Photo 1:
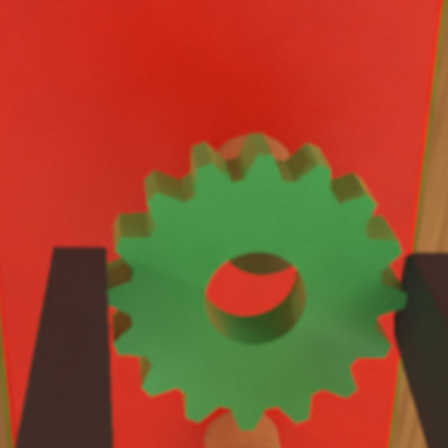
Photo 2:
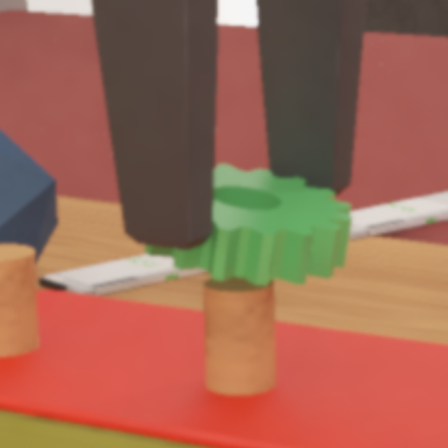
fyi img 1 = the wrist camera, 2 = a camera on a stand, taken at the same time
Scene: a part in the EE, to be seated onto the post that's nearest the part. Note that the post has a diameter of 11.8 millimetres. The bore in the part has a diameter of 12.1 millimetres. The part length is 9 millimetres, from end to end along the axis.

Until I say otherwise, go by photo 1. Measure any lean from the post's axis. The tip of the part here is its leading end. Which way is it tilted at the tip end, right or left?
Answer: left
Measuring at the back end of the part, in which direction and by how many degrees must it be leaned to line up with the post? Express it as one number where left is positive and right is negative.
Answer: +2°
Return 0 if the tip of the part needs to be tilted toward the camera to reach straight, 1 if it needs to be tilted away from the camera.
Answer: 0
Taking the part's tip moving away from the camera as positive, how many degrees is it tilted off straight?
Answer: 10°
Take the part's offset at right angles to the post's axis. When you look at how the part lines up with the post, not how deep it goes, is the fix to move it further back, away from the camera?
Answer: No
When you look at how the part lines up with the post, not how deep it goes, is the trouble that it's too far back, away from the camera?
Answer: Yes
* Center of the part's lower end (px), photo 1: (247, 271)
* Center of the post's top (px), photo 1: (265, 237)
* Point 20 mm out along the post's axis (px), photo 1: (287, 328)
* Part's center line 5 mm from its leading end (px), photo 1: (252, 287)
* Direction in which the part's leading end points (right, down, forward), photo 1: [0.00, -0.39, 0.92]
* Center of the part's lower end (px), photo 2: (238, 246)
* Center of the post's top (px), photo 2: (238, 282)
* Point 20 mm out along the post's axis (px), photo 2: (235, 164)
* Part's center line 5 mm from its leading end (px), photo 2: (242, 217)
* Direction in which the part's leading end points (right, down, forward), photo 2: [-0.13, 0.94, 0.32]
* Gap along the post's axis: 5.5 mm
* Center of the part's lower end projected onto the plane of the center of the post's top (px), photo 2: (239, 277)
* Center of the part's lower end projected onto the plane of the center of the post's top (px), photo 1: (242, 248)
